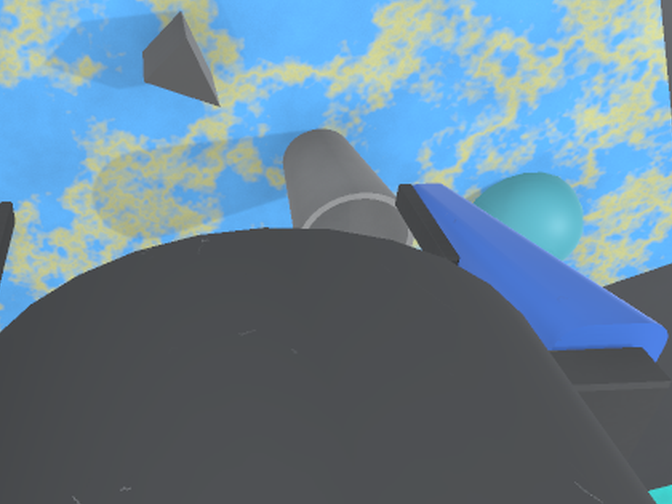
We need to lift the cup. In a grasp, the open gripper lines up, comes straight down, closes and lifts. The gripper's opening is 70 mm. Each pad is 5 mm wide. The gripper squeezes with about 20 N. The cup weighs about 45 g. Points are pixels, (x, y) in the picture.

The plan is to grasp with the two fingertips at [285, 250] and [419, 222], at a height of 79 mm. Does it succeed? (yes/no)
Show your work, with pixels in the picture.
Way in: clear.
The fingers overlap it by 5 mm from their tips.
Width at the pads: 60 mm
Once gripped, the pads press on it head-on.
Weight: about 45 g
Center of mass: [333, 194], 4 mm horizontally from the middle of where it's gripped
The pads can hold that.
Answer: yes
